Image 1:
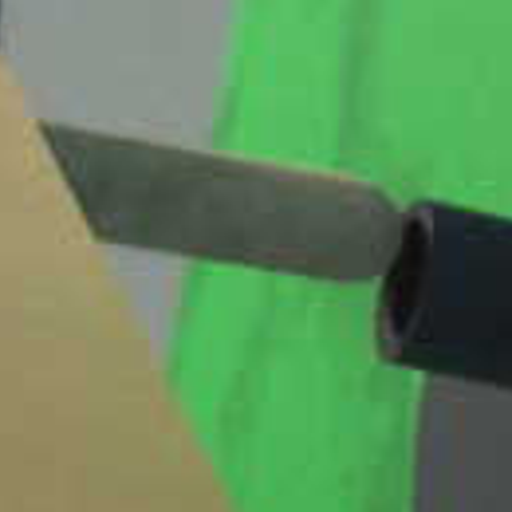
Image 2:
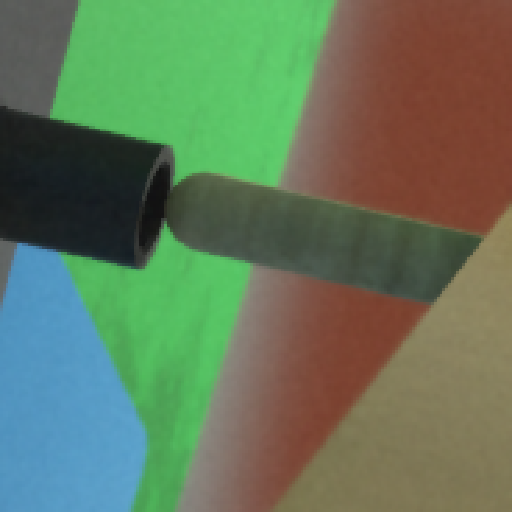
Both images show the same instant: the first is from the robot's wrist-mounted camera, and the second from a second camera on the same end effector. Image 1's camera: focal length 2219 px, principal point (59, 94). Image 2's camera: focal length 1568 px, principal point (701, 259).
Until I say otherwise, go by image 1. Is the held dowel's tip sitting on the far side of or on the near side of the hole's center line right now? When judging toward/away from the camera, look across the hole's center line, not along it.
far side
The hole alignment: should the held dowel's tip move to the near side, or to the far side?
near side
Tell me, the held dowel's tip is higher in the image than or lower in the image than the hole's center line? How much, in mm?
higher, 2.3 mm
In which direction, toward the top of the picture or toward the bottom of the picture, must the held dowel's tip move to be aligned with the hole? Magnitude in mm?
down, 2.3 mm
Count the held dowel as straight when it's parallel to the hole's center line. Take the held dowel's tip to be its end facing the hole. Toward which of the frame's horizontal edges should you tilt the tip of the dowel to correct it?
Toward the bottom edge
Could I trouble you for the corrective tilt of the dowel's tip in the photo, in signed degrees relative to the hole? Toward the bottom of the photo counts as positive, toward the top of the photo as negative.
+3°
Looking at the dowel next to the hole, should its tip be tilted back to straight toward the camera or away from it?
Its tip should be tilted back toward the camera.
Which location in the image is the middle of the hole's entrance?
(403, 280)
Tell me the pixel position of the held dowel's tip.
(398, 239)
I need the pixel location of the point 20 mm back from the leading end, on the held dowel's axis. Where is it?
(81, 182)
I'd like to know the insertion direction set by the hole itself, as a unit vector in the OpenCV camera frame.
[0.97, 0.22, 0.12]
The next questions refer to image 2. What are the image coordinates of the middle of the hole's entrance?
(155, 207)
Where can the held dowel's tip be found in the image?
(167, 203)
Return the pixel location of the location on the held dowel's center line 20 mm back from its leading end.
(407, 258)
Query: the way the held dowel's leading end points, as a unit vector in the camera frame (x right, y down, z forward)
[-0.97, -0.23, -0.06]
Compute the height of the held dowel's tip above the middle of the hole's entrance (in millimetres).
0.2 mm
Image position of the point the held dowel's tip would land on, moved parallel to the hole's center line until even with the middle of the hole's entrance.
(165, 202)
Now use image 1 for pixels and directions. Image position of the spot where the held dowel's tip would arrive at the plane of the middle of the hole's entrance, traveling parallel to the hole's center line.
(401, 240)
